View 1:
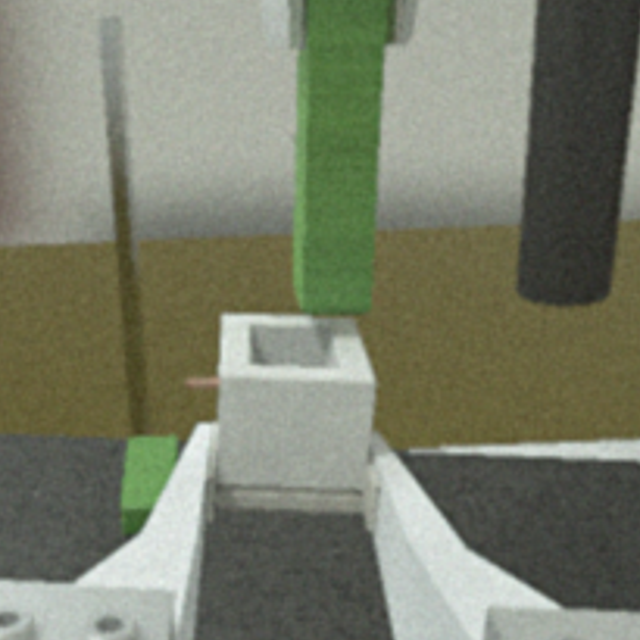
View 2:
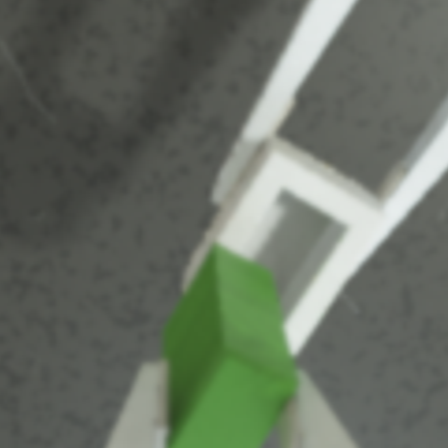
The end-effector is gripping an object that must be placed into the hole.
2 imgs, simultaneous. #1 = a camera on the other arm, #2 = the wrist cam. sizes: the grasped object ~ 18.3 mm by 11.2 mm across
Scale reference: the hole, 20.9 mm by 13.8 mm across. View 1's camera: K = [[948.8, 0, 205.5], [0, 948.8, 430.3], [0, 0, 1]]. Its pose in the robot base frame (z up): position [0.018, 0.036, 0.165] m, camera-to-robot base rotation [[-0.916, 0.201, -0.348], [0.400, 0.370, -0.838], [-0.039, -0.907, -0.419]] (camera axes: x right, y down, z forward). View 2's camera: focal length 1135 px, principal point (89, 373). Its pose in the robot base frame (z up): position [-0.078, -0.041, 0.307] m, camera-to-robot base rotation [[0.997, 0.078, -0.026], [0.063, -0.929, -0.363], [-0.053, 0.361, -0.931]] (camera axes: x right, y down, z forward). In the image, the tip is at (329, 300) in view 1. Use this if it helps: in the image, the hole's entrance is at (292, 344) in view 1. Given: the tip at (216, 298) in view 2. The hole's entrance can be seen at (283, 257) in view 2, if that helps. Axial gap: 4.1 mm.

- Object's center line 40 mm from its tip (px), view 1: (338, 49)
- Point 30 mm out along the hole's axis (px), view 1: (306, 153)
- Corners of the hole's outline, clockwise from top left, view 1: (250, 322), (329, 325), (341, 368), (251, 364)
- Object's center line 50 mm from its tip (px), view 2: (225, 410)
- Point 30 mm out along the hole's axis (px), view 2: (291, 305)
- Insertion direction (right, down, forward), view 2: [0.12, -0.34, 0.93]
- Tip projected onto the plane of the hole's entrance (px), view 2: (216, 292)
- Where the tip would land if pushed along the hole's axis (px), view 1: (327, 323)
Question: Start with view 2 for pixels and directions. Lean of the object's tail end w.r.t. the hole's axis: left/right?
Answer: Right
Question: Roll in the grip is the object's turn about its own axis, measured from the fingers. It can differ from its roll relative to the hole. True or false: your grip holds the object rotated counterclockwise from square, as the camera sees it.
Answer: False
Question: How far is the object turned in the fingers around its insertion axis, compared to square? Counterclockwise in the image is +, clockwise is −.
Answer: -26°
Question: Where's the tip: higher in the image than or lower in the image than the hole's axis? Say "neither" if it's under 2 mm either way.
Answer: Lower
